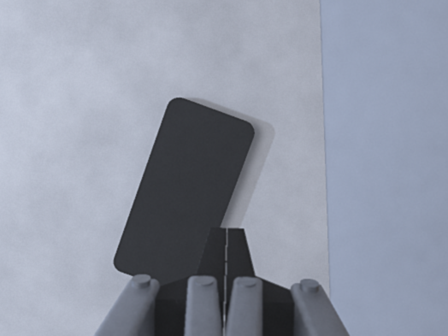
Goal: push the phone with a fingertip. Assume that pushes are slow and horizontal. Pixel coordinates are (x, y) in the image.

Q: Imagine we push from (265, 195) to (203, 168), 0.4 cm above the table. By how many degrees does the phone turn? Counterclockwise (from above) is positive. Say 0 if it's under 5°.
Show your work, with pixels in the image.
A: In the image, it goes mostly left.
The center of mass is at (183, 197).
The push's line passes above the center of mass.
Pushing left, above the center of mass, turns it counterclockwise.
Answer: 22
